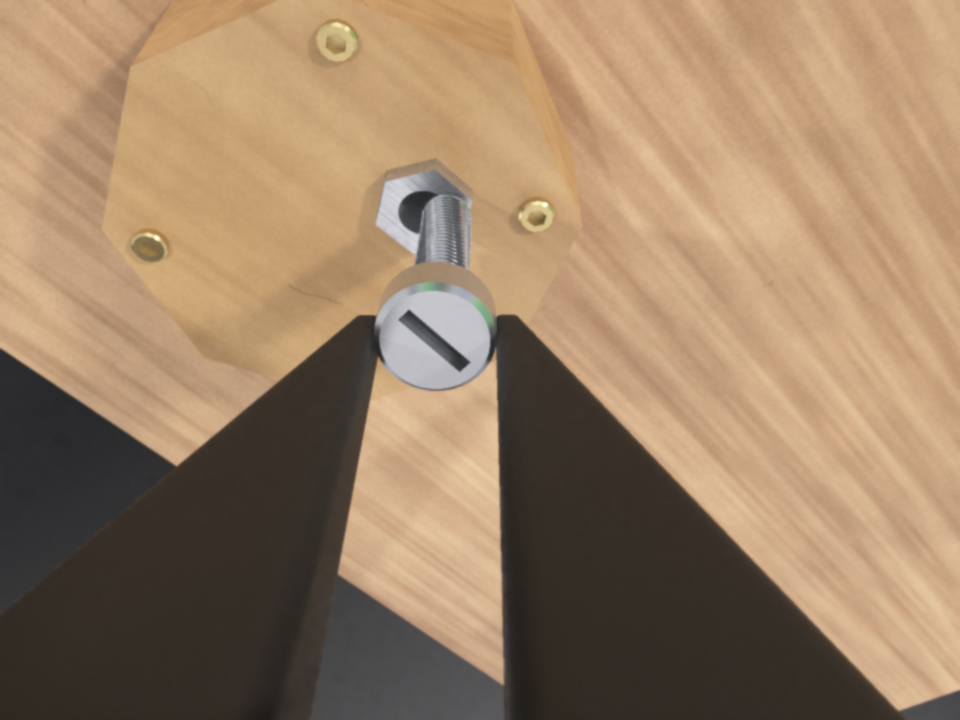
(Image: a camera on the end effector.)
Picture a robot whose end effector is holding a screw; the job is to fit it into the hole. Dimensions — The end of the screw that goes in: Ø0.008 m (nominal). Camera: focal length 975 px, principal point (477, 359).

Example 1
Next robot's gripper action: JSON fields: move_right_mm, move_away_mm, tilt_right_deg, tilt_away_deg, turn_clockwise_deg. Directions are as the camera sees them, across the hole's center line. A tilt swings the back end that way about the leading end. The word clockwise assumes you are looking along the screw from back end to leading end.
{"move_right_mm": -3.8, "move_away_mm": 1.0, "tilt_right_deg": 1, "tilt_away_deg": 12, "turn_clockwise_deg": 0}
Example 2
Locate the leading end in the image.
(446, 216)
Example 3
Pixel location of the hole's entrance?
(423, 213)
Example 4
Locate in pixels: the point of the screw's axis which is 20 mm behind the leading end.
(442, 266)
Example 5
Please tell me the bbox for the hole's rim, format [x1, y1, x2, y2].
[398, 190, 449, 234]
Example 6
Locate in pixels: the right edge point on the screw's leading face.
(470, 218)
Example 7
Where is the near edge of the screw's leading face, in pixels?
(448, 193)
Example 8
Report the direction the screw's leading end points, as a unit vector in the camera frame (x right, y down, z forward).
[0.01, -0.49, 0.87]
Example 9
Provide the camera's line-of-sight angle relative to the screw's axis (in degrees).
21
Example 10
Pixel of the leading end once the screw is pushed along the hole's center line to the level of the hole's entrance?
(447, 209)
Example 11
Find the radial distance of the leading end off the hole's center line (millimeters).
3.9
